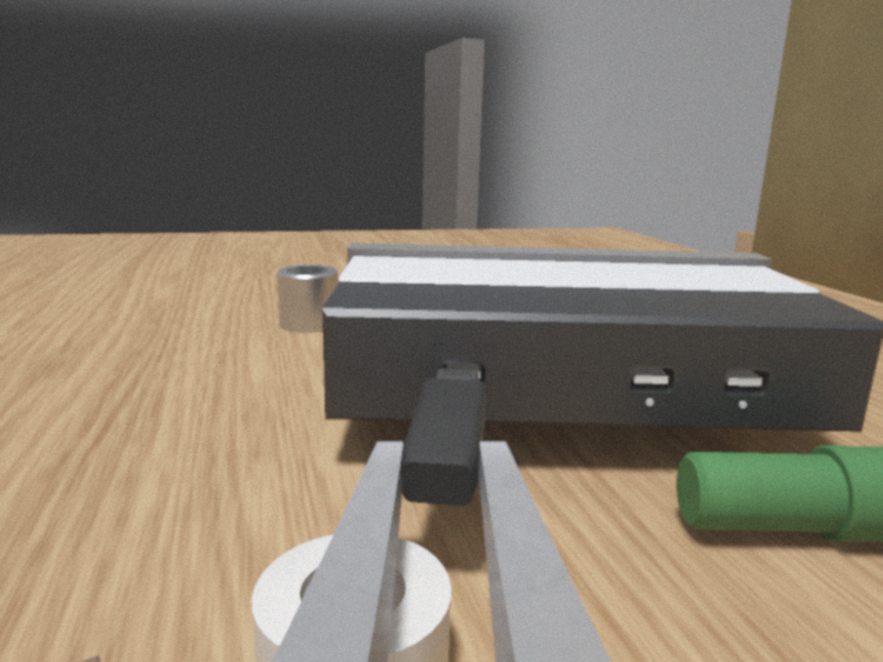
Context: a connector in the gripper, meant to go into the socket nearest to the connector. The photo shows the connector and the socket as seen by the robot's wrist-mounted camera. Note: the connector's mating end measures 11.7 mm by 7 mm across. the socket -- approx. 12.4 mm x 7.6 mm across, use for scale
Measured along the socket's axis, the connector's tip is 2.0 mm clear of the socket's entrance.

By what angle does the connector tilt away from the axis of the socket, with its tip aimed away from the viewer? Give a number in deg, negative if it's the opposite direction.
-5

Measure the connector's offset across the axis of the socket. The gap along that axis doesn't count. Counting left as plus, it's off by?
1.6 mm

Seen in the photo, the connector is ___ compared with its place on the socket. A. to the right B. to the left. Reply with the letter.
B

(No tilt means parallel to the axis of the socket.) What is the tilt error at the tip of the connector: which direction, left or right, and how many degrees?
Right, 7°

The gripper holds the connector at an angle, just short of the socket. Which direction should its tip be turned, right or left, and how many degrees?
Left, 7 degrees

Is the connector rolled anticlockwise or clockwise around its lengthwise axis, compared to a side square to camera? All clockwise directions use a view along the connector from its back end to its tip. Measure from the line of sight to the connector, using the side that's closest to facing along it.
anticlockwise

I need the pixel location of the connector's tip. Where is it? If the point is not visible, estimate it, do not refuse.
(458, 380)

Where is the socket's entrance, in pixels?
(463, 376)

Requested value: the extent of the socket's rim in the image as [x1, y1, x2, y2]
[441, 362, 485, 389]

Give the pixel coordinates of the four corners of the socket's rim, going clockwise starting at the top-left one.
(442, 362), (485, 363), (484, 389), (441, 388)

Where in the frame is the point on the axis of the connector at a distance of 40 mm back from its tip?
(441, 459)

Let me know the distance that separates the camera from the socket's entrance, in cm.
19.3 cm

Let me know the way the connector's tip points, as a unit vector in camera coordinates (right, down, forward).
[0.11, -0.38, 0.92]

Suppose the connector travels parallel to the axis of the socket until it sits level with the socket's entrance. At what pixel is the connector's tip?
(457, 378)
